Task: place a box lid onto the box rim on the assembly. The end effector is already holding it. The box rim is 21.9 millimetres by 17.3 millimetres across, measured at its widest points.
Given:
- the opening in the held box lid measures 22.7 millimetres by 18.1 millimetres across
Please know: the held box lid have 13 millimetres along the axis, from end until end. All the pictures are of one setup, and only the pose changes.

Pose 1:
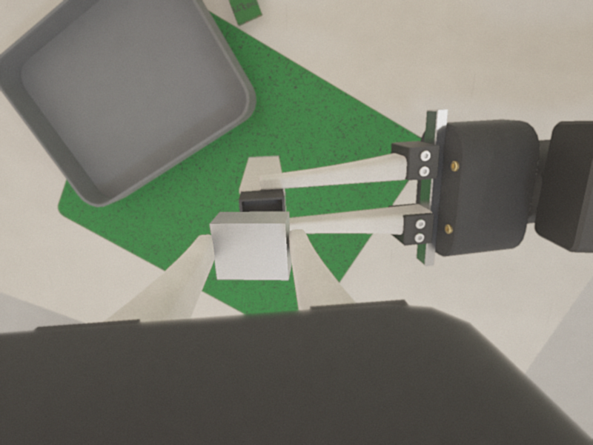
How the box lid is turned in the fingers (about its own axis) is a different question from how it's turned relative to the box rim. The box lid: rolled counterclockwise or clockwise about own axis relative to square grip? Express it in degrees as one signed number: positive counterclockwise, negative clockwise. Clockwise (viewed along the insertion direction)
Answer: 0
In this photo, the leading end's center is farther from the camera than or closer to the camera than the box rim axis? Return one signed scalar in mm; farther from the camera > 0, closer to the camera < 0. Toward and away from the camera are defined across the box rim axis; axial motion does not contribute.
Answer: -0.4
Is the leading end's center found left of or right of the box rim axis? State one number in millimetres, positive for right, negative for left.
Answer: -2.3
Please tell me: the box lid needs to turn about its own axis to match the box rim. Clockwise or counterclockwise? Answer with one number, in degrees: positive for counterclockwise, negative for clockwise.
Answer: 0
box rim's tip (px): [262, 215]

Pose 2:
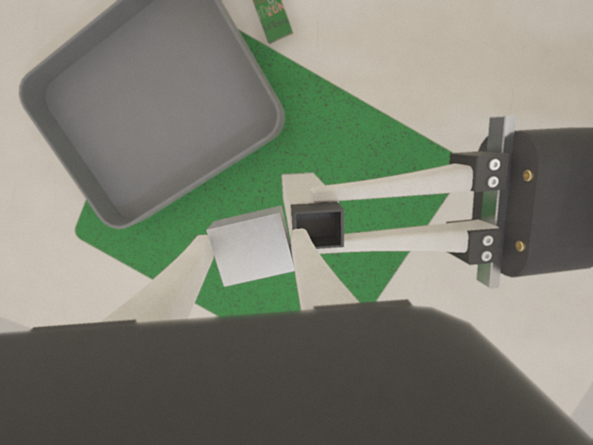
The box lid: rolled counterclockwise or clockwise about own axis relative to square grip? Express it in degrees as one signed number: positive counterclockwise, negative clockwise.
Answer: 11
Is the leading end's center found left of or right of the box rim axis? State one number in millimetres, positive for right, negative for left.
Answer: -26.8
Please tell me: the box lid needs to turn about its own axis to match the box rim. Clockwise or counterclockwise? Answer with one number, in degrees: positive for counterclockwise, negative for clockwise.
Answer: -11
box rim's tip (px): [319, 230]

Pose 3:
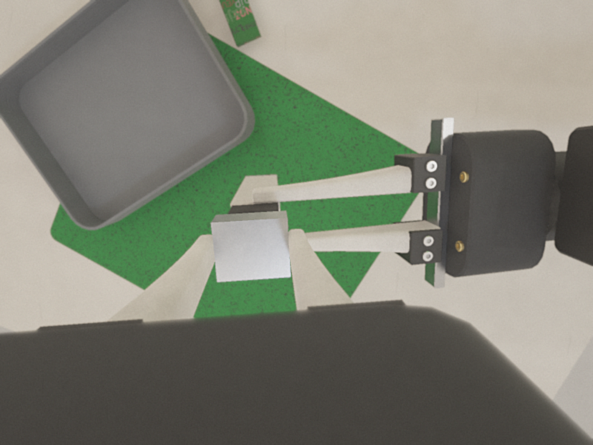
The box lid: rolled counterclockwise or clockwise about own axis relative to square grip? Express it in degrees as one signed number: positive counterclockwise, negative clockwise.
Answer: 0
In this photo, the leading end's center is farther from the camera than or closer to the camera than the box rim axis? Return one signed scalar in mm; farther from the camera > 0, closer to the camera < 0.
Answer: 0.0
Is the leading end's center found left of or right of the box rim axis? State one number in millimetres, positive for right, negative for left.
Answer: 0.0
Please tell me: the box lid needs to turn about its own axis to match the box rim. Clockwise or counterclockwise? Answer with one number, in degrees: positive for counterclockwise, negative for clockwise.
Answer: 0
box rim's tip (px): [255, 230]

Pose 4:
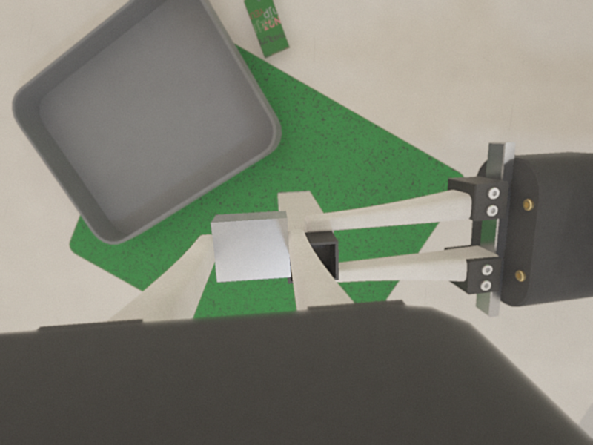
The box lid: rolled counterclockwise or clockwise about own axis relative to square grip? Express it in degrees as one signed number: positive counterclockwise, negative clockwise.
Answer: 0
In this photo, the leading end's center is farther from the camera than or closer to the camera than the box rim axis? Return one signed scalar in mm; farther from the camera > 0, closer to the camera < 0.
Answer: -13.2
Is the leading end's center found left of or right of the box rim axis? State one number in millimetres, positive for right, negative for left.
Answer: -23.2
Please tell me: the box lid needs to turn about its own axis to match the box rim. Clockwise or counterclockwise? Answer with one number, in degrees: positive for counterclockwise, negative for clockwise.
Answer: 0
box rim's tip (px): [312, 262]

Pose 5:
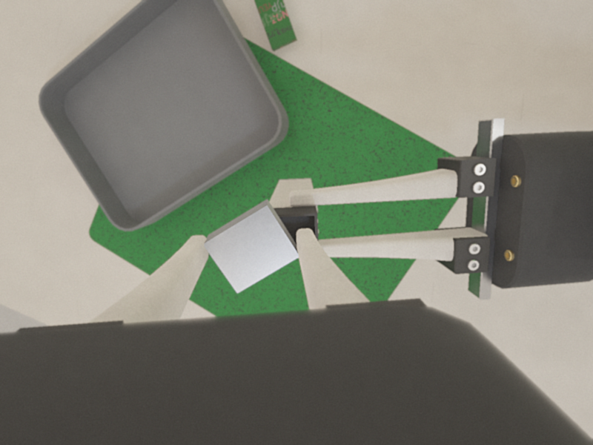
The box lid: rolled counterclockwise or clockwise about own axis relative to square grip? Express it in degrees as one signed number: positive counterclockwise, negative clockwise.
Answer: 28
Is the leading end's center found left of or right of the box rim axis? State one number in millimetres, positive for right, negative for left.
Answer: -15.0
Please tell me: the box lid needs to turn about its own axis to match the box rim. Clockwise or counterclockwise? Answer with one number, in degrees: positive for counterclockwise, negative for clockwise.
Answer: -28
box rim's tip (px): [292, 234]
